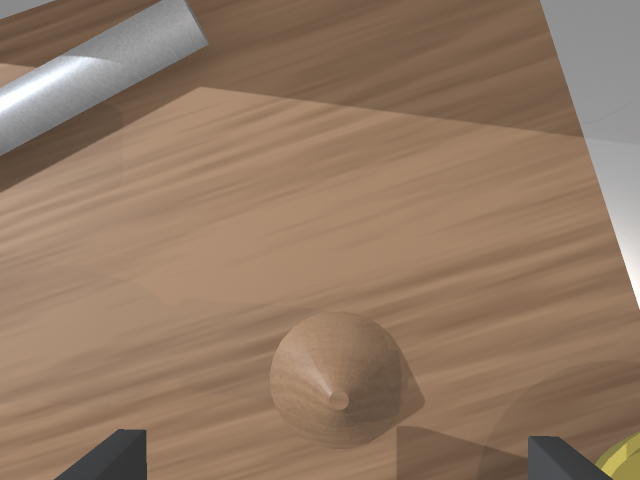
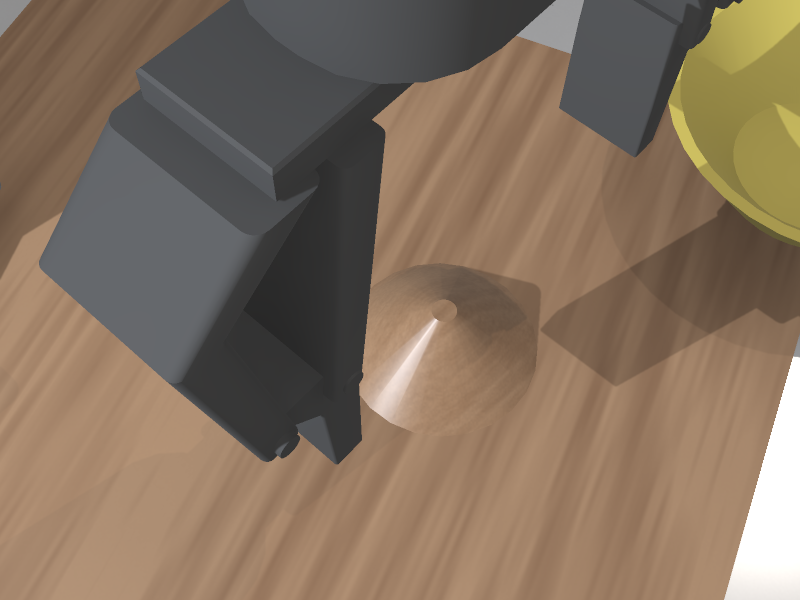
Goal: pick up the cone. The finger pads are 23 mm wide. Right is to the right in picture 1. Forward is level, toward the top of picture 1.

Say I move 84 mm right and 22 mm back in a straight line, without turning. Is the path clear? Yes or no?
Yes
